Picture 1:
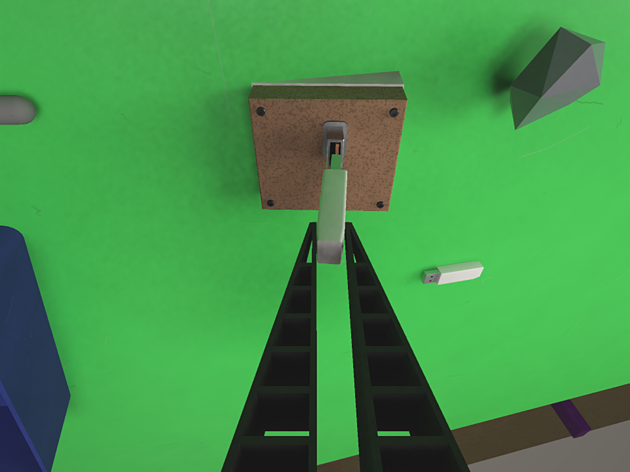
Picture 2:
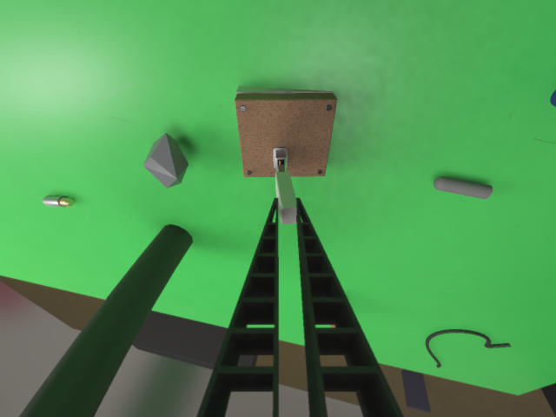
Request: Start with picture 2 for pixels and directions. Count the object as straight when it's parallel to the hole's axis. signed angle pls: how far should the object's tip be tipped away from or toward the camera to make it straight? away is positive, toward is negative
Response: -3°
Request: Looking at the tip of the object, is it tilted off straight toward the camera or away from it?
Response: Away
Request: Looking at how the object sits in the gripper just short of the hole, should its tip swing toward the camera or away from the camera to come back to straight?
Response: Its tip should swing 3° toward the camera.
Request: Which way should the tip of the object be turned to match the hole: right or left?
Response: Right
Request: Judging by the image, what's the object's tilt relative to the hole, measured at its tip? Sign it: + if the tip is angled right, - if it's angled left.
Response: -4°
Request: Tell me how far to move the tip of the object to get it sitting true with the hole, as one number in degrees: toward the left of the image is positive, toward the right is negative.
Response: -4°
